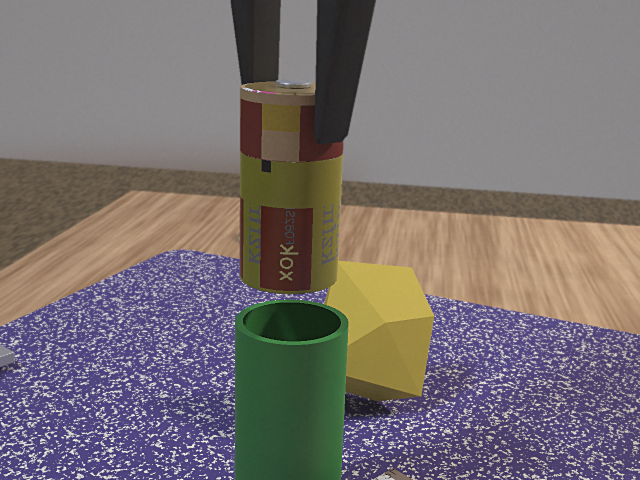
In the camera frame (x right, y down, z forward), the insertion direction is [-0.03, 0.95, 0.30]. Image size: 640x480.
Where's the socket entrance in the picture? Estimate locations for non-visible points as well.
(292, 320)
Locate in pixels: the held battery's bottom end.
(288, 277)
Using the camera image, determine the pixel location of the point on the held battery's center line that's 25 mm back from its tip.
(290, 185)
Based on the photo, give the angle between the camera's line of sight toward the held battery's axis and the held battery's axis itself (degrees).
70
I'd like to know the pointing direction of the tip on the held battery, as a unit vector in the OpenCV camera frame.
[-0.03, 0.95, 0.30]
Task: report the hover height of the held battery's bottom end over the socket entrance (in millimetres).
12
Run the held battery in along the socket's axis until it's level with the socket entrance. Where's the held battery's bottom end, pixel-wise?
(287, 318)
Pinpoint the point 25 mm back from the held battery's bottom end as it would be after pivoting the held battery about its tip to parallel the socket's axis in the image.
(290, 185)
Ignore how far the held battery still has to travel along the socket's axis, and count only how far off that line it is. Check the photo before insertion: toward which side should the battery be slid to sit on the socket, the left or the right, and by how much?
The right, 1 mm
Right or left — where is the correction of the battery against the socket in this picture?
Right
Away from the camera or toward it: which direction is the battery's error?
Away from the camera.
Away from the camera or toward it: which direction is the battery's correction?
Toward the camera.
